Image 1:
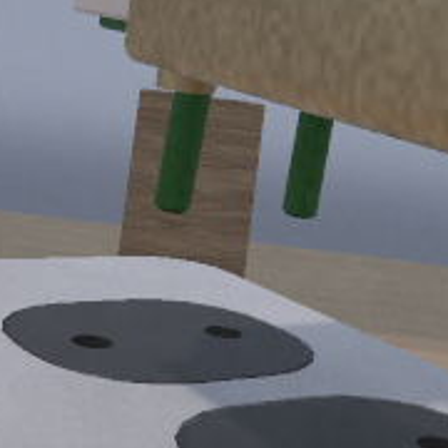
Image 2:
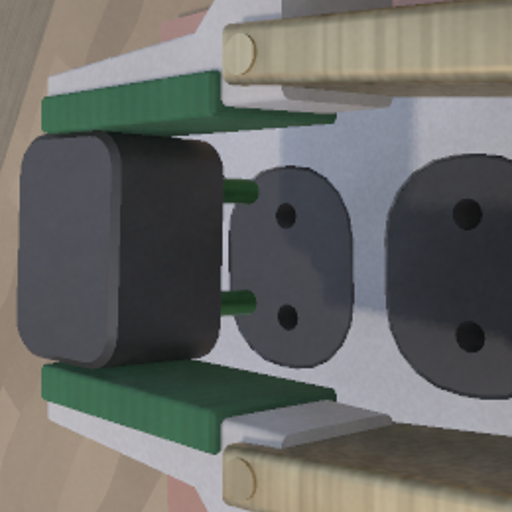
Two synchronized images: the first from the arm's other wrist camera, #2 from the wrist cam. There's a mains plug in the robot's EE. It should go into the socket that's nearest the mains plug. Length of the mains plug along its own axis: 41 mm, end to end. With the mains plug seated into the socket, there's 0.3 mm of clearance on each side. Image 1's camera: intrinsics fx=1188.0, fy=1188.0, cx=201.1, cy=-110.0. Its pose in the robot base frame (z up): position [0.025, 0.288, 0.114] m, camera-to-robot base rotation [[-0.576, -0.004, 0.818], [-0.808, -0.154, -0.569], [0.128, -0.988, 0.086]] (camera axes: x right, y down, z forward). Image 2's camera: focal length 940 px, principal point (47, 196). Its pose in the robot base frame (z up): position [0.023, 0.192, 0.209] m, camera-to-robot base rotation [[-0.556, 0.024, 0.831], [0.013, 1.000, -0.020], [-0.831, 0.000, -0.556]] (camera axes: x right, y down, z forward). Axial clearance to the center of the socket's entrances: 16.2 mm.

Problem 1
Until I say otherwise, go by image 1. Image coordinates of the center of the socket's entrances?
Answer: (160, 336)

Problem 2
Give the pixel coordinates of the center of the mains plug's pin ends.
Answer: (237, 212)

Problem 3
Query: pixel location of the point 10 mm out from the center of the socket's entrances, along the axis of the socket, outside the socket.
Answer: (171, 252)

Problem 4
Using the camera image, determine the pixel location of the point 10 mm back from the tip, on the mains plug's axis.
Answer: (252, 129)

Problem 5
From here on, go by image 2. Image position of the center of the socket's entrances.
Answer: (286, 266)

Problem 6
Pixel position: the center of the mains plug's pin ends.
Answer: (249, 247)

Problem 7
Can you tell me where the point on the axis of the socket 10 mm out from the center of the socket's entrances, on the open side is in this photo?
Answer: (248, 268)

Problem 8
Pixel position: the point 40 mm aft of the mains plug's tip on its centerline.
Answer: (68, 247)

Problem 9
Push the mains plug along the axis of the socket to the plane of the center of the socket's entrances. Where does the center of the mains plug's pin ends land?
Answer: (313, 244)

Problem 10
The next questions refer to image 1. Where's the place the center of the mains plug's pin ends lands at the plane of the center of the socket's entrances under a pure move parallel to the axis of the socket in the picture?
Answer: (219, 351)

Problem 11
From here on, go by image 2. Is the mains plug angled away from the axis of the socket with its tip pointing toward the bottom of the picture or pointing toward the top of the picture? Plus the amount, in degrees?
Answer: down, 1°

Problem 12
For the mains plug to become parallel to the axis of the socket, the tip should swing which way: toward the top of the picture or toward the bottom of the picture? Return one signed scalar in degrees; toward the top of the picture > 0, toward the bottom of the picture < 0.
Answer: +1

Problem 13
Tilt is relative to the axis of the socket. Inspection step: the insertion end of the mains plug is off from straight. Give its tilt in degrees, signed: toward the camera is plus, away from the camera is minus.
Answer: -4°

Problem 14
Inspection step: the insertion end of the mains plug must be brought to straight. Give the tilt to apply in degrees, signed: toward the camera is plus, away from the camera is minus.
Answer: 4°

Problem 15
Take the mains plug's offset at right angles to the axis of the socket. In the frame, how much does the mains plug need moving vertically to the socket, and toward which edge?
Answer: 3.8 mm, toward the bottom edge

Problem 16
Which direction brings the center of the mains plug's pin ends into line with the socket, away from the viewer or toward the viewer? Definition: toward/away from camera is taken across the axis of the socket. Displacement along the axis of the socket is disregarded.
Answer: away
